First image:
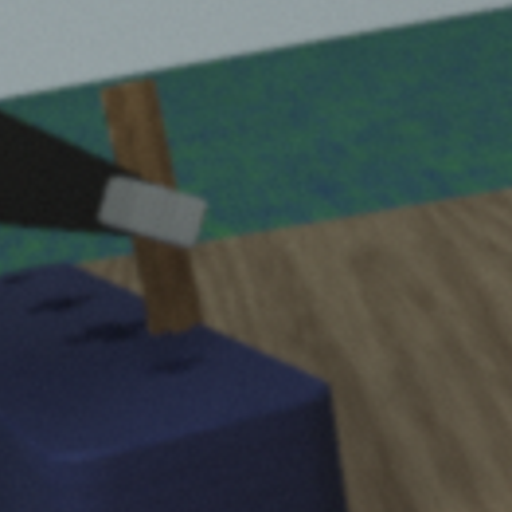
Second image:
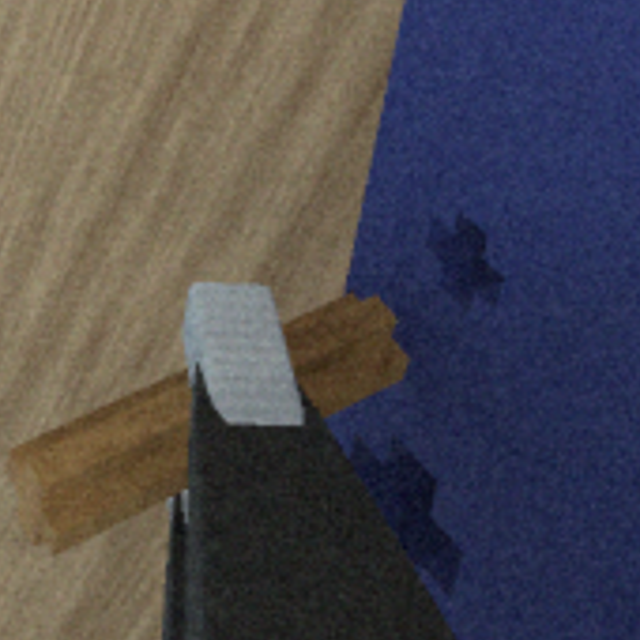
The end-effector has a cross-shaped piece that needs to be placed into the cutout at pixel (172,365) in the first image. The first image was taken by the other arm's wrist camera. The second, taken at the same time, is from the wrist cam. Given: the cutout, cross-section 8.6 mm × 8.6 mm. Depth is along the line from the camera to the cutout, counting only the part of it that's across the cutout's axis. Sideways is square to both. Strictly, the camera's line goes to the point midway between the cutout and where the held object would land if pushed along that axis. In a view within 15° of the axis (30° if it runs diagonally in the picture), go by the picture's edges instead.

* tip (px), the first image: [176, 327]
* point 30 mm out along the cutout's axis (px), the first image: [136, 161]
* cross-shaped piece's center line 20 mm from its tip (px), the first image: [150, 197]
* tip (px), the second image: [376, 334]
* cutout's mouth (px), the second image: [463, 261]
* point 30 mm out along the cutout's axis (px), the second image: [183, 373]
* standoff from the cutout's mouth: 0.0024 m
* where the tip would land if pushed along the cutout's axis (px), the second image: [396, 326]
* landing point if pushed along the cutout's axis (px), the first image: [179, 343]
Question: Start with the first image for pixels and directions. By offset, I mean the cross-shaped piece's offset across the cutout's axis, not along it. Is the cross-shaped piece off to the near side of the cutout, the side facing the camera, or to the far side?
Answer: far
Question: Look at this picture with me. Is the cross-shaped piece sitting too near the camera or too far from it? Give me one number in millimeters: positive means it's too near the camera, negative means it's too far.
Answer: -13.4 mm
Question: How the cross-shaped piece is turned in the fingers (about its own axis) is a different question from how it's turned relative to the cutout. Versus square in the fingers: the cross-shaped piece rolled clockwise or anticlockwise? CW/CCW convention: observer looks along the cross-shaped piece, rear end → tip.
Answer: clockwise
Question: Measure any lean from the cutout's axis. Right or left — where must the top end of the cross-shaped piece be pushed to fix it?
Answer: It must be pushed to the right.
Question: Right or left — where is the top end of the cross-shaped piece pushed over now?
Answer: It is pushed over to the left.
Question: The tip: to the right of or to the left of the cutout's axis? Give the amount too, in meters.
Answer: 0.0016 m right
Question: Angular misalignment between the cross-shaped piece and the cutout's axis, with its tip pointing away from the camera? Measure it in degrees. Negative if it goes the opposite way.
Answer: -2.6
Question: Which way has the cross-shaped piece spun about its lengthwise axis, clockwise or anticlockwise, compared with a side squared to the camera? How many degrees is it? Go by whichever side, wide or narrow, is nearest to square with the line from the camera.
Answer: Can't tell exactly from this view: probably between 3.0 deg anticlockwise and 38.0 deg anticlockwise. A closer look or another angle would help.
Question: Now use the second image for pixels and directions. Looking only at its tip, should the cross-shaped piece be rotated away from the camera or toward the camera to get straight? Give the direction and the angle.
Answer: Away from the camera, 1.9°
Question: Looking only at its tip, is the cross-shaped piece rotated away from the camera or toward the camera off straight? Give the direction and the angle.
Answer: Toward the camera, 1.9°
